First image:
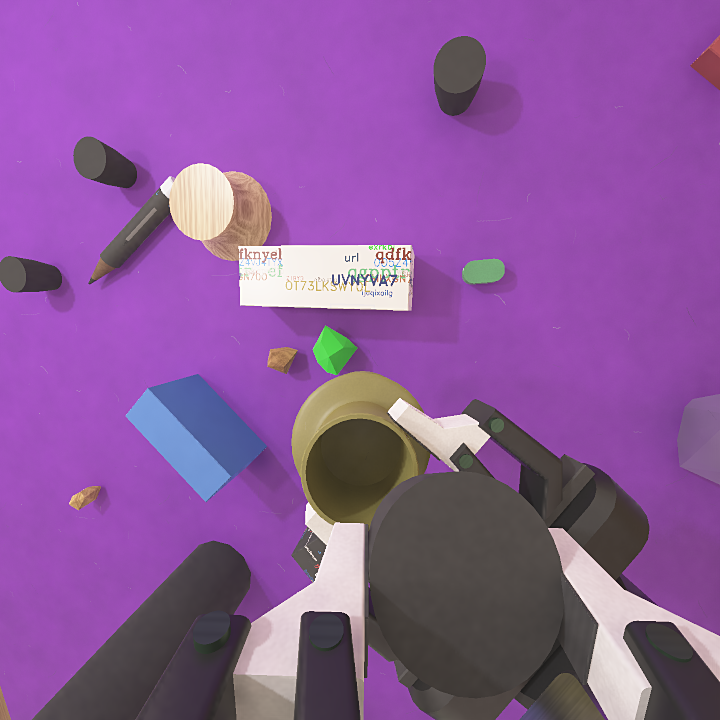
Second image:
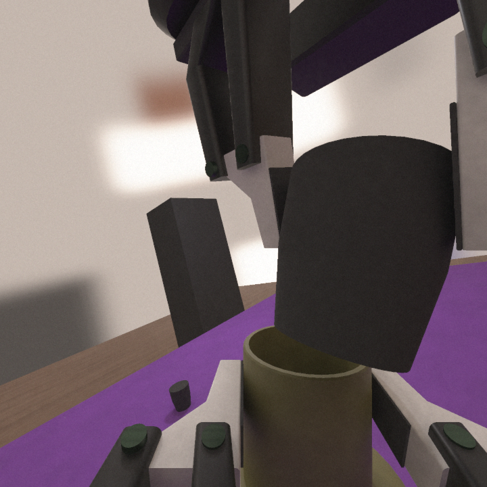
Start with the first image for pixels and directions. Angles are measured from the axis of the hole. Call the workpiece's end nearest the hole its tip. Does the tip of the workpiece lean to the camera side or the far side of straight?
It leans to the far side, by 14°.
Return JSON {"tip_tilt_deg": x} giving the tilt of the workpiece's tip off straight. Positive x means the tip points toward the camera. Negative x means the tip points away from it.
{"tip_tilt_deg": -14}
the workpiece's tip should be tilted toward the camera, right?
yes
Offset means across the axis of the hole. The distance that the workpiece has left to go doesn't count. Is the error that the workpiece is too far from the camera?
Yes
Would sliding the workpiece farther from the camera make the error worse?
Yes
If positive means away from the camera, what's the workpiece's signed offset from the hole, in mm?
+15 mm
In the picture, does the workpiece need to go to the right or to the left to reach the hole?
It needs to go to the left.
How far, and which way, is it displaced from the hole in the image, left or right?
14 mm right
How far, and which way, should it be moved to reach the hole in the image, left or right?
14 mm left
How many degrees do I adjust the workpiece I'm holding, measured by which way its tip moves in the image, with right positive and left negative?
7°
